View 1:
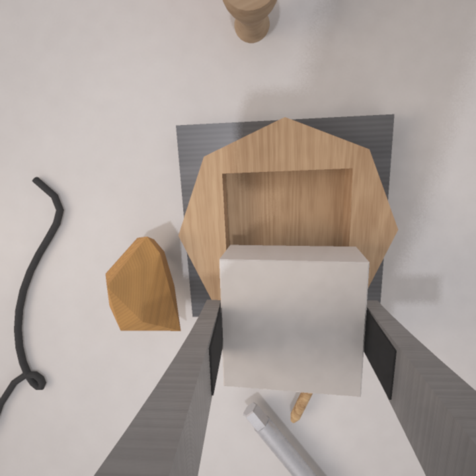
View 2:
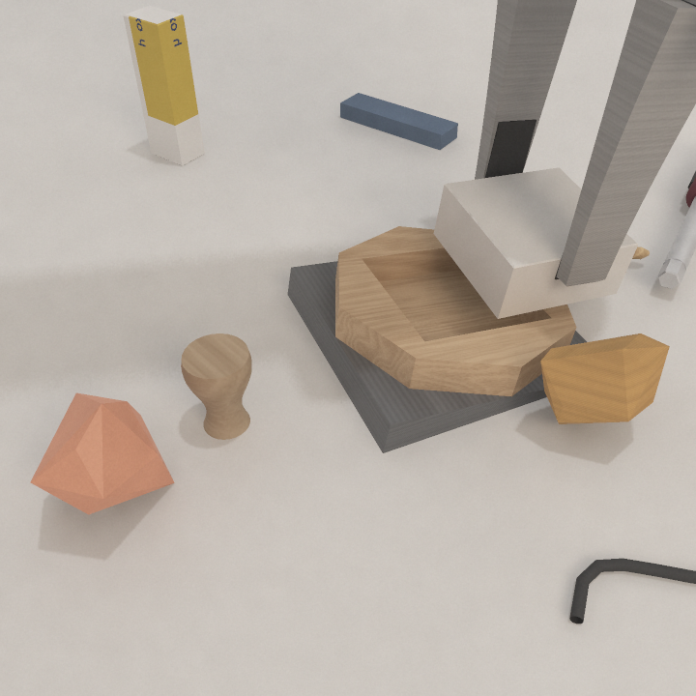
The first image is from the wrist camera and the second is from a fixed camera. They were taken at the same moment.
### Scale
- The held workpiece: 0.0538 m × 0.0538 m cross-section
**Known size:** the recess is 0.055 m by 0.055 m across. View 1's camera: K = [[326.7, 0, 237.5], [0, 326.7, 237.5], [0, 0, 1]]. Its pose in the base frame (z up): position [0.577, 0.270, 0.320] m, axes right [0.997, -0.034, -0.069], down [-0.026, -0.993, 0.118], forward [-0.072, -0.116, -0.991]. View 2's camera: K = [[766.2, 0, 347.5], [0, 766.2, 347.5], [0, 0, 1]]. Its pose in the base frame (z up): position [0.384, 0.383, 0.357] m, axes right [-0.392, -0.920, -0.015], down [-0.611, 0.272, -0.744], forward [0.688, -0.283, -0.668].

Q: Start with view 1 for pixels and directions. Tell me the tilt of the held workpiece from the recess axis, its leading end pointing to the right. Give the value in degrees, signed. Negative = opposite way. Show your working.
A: Leading end at (290, 303)
20 mm back along its center line: (290, 323)
If it were straight, that would be at (295, 326)
The difference has a component of 3.7 px to the left
At about 2.56 px/mm, that's 3.7 / 2.56 = 1.4 mm
Its tail end leans asin(1.4 / 20) = 4° that way, so its leading end points to the right
=> 4
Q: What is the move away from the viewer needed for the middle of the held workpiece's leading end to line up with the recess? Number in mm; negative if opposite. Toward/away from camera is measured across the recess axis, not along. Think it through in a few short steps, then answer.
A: View 1: leading end at (290, 303), recess at (286, 233)
View 2: leading end at (522, 263), recess at (453, 287)
Let g be the gap along the axis, d the offset away from view 1's camera, and s the offset to the right in view 1
s ≈ -5.9 mm
In view 1 it looks 30.5 mm out along the axis: 0.26 g + 0.96 d + 0.07 s = 30.5
In view 2 it looks 15.4 mm out along the axis: 0.84 g + 0.41 d + 0.35 s = 15.4
Solving: g = 5.8 mm, d = 30.6 mm
=> -30.6
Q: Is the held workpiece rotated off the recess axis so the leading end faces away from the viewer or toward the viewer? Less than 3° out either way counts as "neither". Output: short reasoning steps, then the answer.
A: If it were straight, the held workpiece would be seen about 27° from end-on
It's seen about 23° from end-on
Its tail end leans 27 - 23 = 4° toward the viewer, so its leading end points away from the viewer
=> away
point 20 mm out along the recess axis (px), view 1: (291, 246)
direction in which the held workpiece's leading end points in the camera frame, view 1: [0.15, -0.20, 0.97]
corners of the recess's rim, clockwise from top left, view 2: (361, 258), (477, 243), (551, 318), (424, 341)
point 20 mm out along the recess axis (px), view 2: (464, 243)
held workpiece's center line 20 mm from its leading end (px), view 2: (535, 222)
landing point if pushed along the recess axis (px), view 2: (518, 275)
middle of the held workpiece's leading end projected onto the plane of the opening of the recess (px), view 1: (289, 297)
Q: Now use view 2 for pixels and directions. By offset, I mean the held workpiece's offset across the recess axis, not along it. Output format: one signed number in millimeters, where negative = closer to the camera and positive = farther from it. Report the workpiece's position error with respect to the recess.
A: 20.6
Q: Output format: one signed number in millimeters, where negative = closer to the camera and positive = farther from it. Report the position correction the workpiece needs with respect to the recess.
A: -20.6
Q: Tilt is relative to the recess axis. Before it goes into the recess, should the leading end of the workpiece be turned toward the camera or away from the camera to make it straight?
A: toward
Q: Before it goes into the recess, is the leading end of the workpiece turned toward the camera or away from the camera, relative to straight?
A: away
